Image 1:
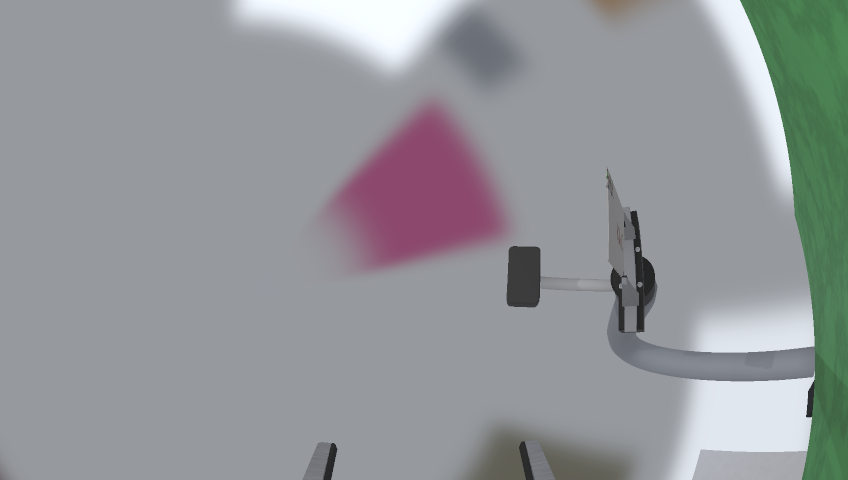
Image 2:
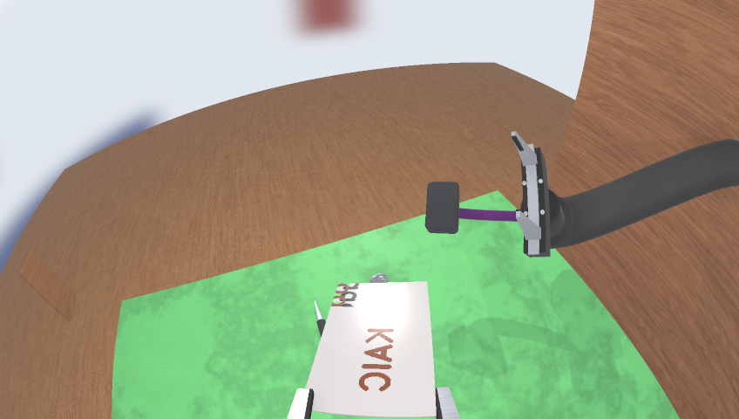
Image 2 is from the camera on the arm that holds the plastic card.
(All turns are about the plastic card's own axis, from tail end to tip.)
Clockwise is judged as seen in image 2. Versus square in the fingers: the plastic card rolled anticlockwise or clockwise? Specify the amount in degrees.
5° anticlockwise

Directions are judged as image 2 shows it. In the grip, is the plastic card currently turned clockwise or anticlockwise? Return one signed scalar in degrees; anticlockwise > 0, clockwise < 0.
5

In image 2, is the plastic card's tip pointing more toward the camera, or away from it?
Away

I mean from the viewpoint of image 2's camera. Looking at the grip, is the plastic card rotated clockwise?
No

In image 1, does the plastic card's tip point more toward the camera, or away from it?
Toward

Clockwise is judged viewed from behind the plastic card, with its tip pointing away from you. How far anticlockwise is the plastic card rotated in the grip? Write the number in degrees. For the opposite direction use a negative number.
5
